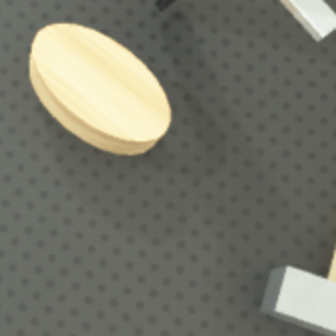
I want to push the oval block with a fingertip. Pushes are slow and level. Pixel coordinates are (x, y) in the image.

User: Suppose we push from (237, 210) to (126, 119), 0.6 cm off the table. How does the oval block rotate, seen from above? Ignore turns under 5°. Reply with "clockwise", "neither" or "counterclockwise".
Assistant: neither
